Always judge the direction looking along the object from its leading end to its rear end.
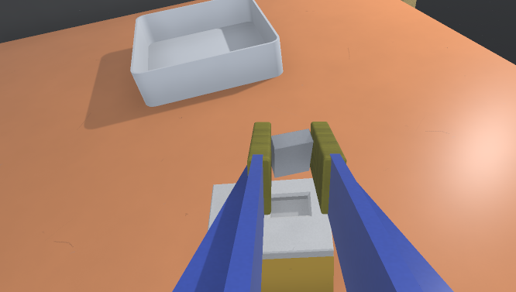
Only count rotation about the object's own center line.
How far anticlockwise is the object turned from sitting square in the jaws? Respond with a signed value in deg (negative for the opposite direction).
-13
